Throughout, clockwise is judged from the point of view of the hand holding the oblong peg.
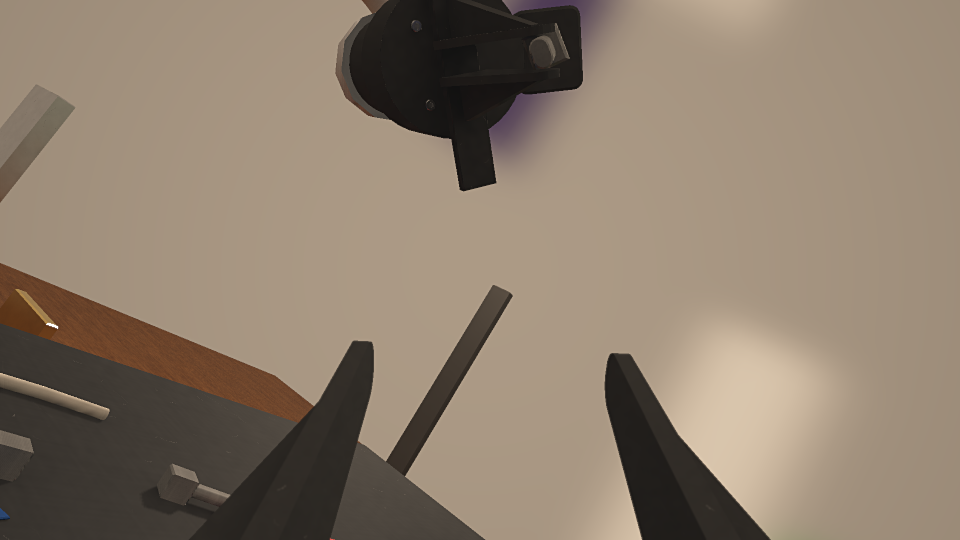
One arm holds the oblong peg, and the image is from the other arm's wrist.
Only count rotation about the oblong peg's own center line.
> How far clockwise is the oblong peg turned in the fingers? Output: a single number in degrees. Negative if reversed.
16
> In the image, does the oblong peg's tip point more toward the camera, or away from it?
Toward
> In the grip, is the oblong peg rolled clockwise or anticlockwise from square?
Clockwise
